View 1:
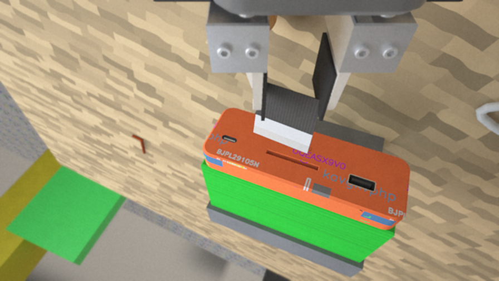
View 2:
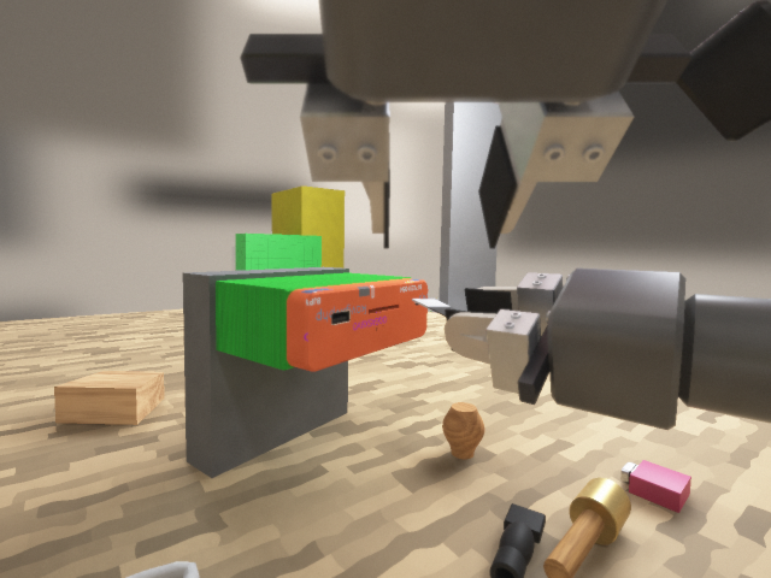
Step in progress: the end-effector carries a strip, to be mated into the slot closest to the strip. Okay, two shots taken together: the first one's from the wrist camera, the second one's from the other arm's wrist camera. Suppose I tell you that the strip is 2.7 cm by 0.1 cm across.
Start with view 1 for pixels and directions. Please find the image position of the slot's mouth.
(292,159)

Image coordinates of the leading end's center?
(279,141)

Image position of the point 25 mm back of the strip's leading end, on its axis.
(289,93)

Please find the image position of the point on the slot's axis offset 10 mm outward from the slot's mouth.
(294,149)

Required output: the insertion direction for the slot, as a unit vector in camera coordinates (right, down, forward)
[0.00, 0.58, 0.82]

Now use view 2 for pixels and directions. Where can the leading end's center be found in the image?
(424,299)

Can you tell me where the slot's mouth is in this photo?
(385,308)

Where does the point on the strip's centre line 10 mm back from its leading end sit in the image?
(439,307)

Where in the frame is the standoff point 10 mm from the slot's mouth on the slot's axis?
(399,310)

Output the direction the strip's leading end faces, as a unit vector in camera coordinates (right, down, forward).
[-0.76, -0.37, 0.53]

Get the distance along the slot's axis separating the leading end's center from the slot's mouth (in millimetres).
21.2 mm

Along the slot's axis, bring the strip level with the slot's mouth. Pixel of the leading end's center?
(391,296)

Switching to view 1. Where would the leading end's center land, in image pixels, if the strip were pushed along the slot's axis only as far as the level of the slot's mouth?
(276,165)

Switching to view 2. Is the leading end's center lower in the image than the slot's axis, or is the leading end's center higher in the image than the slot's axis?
Higher

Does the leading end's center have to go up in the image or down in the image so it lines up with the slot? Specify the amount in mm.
Down, 7.5 mm

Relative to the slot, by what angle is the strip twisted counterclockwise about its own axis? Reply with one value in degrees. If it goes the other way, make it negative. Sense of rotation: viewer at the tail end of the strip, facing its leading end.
-7

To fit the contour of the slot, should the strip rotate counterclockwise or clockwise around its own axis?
Counterclockwise

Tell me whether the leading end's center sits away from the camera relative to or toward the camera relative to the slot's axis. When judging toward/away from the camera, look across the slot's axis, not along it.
Away

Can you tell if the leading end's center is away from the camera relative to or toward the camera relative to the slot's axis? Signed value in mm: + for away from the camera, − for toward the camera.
5.3

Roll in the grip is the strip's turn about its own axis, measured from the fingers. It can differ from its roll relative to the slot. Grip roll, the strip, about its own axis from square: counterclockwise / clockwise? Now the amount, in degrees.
Clockwise, 28°

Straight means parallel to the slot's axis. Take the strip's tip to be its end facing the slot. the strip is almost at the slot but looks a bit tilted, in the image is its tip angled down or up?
its tip is angled up.
